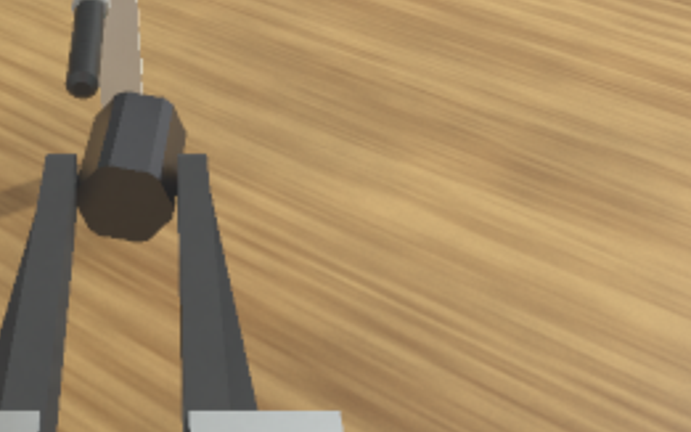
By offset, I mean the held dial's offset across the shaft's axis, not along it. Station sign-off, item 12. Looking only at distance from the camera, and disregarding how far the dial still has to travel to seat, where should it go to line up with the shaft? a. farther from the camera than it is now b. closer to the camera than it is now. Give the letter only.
b
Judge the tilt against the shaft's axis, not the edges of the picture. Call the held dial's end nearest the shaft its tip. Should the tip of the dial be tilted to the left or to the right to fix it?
The tip should be tilted to the left.
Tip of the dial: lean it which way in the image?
Left
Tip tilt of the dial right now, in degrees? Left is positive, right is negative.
-7°
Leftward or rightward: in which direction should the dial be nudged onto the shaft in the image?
Leftward
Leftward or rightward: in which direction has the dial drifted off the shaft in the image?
Rightward
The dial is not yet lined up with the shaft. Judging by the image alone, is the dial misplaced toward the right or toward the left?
Toward the right
